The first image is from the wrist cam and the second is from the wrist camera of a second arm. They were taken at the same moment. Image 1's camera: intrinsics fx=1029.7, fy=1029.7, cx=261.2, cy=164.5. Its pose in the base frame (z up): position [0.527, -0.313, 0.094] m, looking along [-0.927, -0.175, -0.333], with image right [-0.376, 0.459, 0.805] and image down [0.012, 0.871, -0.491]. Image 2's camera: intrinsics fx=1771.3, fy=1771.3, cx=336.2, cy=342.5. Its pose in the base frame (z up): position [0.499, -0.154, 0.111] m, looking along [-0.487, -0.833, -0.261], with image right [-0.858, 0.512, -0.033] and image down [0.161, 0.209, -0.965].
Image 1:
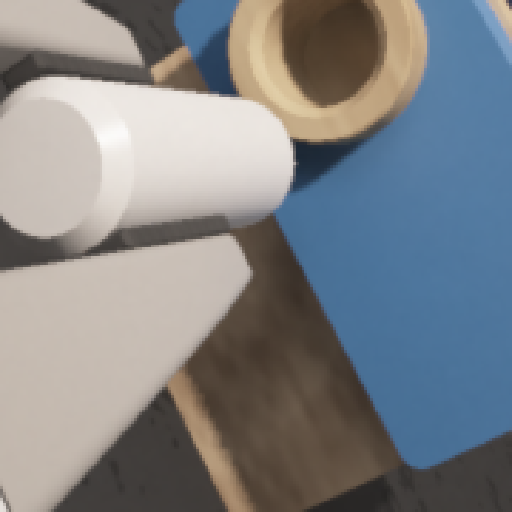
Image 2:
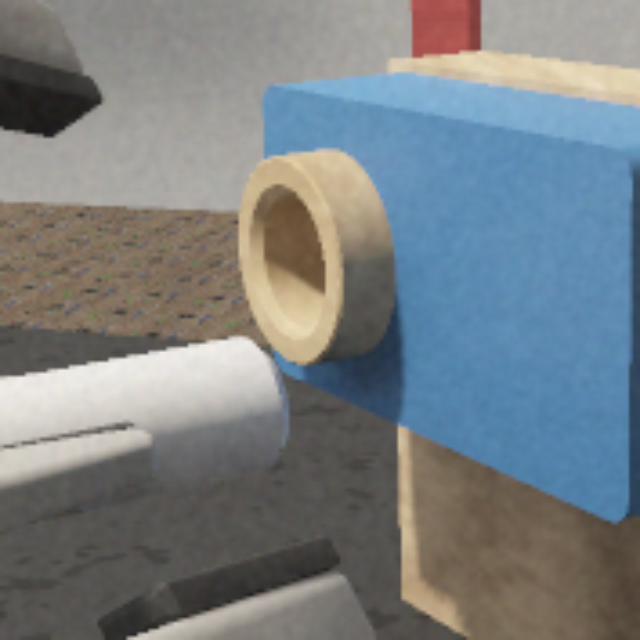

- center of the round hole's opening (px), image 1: (316, 45)
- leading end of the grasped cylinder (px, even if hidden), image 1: (239, 162)
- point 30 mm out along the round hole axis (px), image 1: (228, 19)
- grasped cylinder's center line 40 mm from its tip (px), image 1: (74, 166)
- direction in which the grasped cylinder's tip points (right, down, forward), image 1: [0.38, -0.01, 0.93]
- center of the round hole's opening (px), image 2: (286, 262)
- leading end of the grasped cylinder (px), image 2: (264, 401)
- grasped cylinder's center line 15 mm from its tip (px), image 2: (153, 424)
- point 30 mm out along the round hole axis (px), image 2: (68, 296)
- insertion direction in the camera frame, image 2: [0.86, -0.16, 0.49]
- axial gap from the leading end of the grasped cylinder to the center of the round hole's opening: 10 mm
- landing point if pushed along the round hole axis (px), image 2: (331, 388)
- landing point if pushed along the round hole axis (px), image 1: (266, 161)
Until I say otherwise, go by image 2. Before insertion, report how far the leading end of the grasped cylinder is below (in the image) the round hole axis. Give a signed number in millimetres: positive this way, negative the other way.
17
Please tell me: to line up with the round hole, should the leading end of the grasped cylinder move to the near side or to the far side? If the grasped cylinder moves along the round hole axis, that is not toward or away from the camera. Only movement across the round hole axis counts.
far side
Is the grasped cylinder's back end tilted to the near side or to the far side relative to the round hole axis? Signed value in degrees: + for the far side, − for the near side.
0
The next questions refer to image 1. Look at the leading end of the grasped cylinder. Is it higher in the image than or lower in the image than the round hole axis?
lower
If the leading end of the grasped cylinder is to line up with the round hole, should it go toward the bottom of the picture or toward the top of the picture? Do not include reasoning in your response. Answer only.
up
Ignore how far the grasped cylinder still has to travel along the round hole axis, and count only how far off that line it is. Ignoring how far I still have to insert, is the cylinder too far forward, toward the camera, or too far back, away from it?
It's too far back.
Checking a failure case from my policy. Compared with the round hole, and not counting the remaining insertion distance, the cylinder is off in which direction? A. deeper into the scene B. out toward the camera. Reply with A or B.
A
